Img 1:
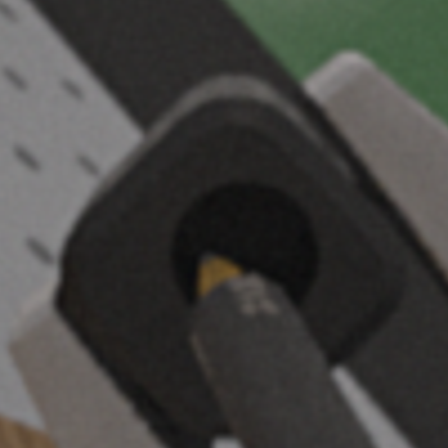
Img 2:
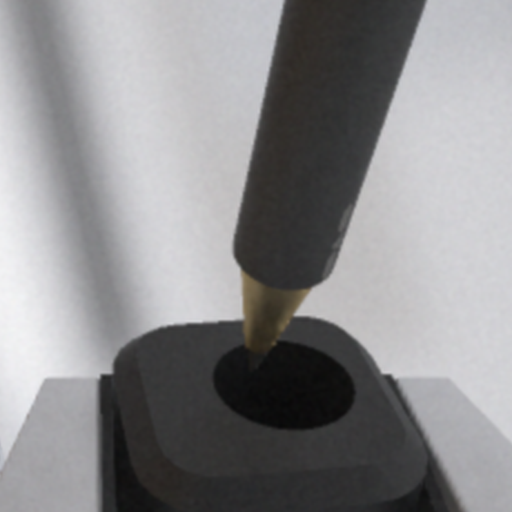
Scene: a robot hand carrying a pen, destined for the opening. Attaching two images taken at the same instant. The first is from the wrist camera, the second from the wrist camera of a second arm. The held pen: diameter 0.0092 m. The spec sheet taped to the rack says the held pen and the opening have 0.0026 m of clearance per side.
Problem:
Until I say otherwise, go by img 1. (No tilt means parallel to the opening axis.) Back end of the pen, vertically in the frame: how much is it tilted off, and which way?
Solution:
11°, down

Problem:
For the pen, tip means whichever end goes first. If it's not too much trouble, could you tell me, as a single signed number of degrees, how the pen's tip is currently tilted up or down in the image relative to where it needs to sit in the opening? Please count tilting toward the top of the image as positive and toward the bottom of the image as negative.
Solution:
+11°

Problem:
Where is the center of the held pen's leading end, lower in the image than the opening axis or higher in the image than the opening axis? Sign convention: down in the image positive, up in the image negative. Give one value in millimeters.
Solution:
0.2

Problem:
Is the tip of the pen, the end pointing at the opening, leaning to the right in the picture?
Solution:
No
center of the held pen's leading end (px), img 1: (207, 258)
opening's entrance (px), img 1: (244, 256)
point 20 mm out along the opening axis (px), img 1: (247, 290)
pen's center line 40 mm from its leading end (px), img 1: (298, 432)
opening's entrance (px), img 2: (283, 382)
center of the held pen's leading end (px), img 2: (251, 367)
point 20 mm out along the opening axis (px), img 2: (310, 209)
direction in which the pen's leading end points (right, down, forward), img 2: [-0.03, 0.64, 0.77]
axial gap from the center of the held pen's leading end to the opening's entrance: 0.3 mm
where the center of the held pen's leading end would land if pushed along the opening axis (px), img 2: (251, 369)
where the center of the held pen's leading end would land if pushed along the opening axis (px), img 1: (207, 258)

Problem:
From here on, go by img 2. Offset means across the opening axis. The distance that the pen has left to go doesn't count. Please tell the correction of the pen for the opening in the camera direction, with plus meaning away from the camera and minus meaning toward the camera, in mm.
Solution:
-1.3 mm

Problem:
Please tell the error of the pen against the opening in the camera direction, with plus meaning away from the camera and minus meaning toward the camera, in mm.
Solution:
+1.3 mm
